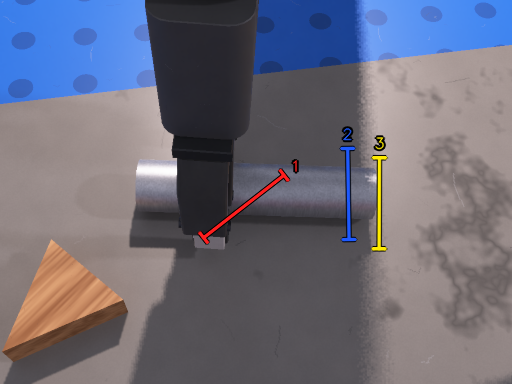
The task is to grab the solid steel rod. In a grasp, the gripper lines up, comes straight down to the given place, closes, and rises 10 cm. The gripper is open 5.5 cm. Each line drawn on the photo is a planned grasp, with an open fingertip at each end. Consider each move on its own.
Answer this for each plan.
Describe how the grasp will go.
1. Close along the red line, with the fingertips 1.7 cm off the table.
A finger hits the solid steel rod on the way in.
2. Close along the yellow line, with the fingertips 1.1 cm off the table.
It swings in the fingers, since they grip too far from its center of mass.
